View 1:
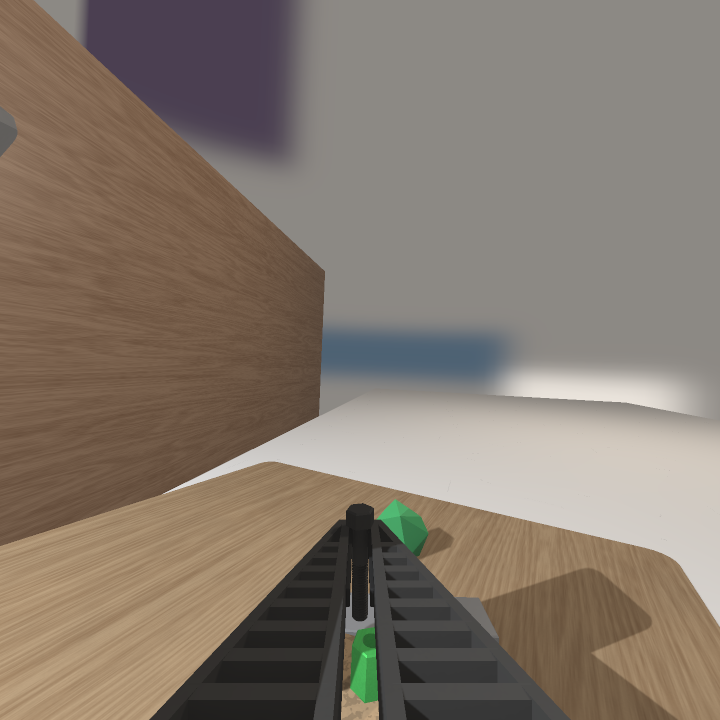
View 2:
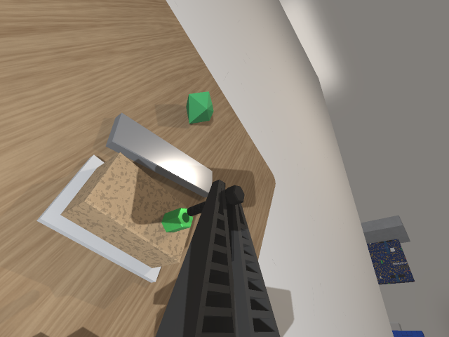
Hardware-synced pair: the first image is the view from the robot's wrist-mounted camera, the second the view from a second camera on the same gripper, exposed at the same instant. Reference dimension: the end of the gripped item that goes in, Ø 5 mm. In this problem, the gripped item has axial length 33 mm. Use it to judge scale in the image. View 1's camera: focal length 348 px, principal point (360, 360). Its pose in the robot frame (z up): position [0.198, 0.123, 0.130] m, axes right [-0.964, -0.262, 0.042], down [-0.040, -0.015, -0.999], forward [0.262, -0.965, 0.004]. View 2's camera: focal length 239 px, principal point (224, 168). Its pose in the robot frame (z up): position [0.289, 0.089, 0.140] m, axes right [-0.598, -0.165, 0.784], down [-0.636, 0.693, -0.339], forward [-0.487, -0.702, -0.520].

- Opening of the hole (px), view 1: (371, 640)
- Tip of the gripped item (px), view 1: (360, 616)
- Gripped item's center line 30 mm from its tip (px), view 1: (360, 519)
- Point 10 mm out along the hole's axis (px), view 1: (373, 608)
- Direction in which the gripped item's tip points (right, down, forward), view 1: [0.00, 1.00, 0.00]
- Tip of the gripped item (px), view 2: (190, 212)
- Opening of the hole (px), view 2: (185, 217)
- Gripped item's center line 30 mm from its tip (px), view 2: (233, 195)
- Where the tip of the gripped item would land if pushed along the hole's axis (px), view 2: (180, 215)
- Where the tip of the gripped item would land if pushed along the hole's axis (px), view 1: (359, 639)

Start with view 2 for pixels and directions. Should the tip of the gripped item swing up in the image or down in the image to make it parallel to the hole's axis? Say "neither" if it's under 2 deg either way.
neither

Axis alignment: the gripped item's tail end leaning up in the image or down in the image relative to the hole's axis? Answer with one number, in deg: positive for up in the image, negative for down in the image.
1

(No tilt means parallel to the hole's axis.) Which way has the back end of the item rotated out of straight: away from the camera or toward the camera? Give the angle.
Toward the camera, 2°

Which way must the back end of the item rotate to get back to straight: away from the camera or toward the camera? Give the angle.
Away from the camera, 2°

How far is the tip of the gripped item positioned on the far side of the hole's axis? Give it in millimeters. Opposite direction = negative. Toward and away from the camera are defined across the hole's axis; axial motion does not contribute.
-3.4

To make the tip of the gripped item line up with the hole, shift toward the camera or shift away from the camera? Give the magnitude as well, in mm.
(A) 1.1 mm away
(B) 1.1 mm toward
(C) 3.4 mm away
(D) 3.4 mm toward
C
